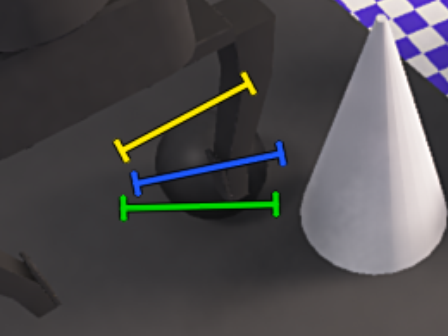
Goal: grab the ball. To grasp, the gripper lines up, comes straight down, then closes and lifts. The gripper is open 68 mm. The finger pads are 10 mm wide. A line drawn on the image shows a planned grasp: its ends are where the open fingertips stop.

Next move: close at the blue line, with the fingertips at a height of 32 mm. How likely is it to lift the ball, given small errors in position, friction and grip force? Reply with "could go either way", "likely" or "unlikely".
likely
